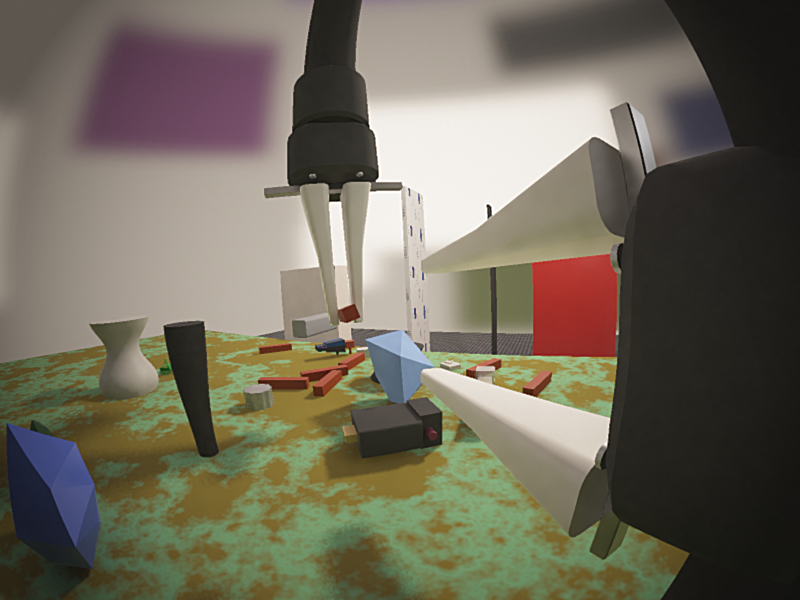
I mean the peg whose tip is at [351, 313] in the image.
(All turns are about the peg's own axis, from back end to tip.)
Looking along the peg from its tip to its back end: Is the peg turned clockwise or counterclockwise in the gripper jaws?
Counterclockwise
